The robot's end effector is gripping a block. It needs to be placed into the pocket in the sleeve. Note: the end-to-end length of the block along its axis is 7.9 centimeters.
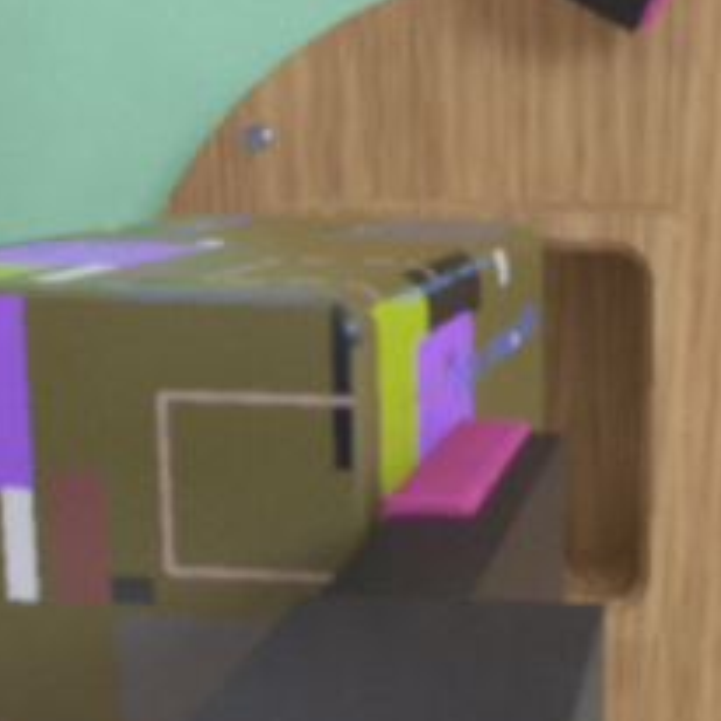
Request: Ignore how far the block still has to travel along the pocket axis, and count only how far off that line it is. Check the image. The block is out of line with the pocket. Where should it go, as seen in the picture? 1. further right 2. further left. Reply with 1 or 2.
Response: 1
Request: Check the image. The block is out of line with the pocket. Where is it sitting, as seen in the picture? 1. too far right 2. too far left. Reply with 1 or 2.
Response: 2
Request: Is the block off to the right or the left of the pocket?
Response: It's off to the left.
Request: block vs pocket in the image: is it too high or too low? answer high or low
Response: high
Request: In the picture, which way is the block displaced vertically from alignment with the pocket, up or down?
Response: Up
